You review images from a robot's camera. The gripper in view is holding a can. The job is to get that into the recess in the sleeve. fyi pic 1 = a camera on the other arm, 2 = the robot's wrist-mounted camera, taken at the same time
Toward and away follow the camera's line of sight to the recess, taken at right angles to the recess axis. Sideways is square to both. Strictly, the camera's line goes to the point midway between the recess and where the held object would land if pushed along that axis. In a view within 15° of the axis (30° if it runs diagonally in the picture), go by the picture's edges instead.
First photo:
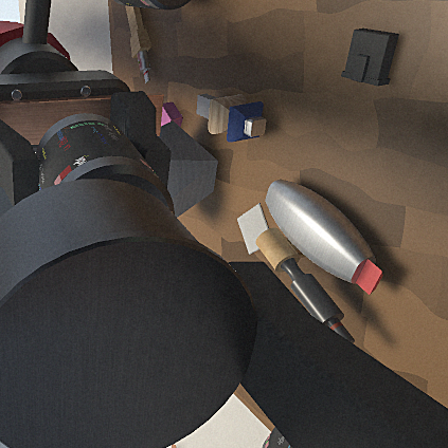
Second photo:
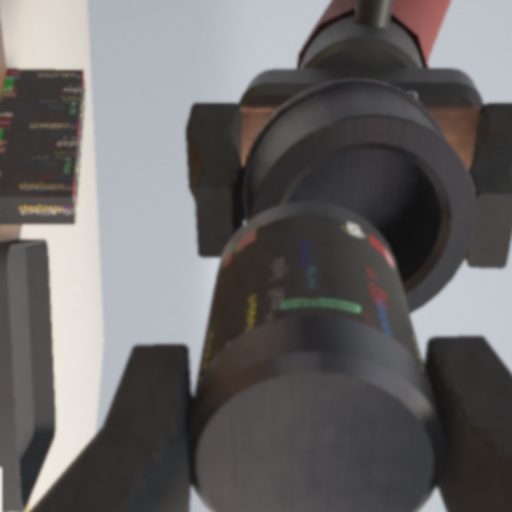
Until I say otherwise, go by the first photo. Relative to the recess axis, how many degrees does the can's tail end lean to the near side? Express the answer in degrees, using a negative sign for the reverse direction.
-2.0

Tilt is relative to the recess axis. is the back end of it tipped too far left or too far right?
right

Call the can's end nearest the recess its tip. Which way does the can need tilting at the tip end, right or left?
Right

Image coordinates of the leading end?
(114, 228)

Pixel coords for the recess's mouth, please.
(81, 284)

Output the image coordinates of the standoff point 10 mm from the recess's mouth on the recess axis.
(73, 264)

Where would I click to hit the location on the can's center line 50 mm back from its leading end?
(86, 170)

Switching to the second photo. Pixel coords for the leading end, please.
(304, 283)

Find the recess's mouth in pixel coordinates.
(361, 231)

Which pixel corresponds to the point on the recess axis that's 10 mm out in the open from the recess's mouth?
(368, 247)

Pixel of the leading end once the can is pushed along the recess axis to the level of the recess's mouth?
(294, 233)

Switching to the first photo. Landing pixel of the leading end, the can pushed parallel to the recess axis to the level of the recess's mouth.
(145, 277)
